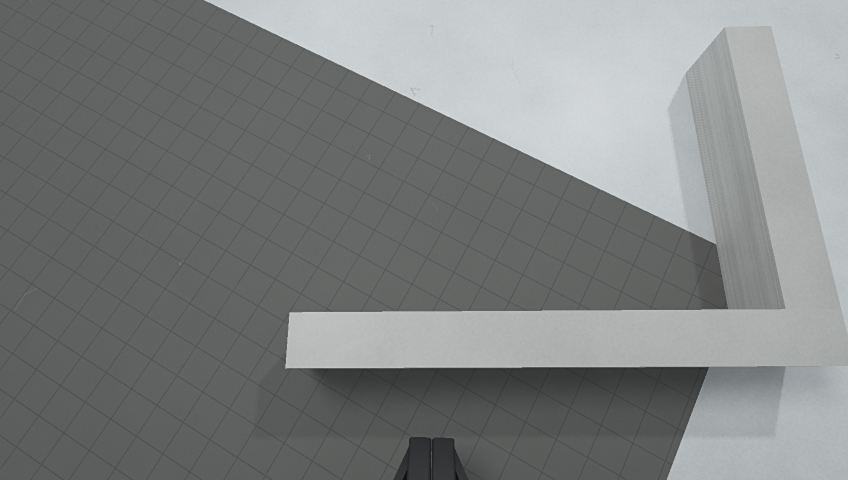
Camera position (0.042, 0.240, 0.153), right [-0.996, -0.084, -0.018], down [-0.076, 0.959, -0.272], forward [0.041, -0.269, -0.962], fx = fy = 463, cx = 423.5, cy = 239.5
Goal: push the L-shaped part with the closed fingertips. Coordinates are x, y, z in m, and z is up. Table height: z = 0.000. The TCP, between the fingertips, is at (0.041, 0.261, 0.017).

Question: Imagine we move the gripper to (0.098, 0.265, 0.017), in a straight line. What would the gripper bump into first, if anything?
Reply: Nothing
